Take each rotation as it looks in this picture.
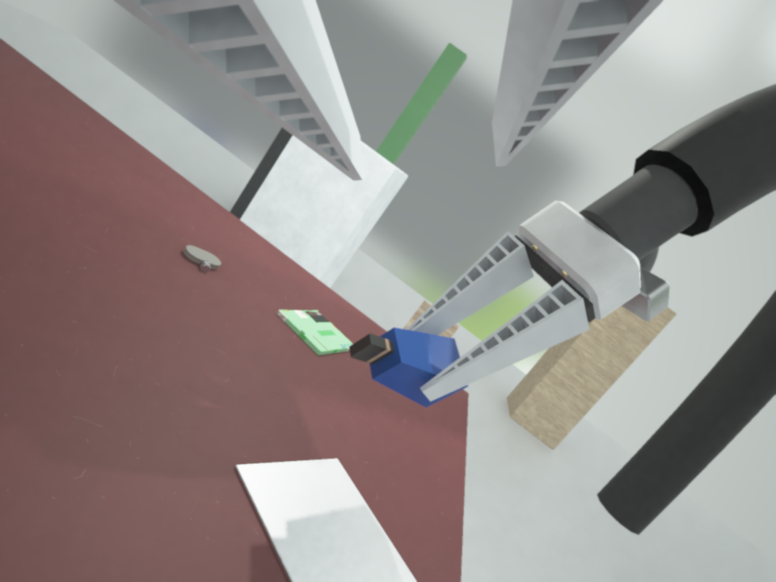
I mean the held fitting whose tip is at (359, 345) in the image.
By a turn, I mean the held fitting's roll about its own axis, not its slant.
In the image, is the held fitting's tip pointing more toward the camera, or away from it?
Toward
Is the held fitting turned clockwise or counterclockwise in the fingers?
Clockwise
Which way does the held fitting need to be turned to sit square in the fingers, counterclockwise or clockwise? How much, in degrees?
Counterclockwise, 19°
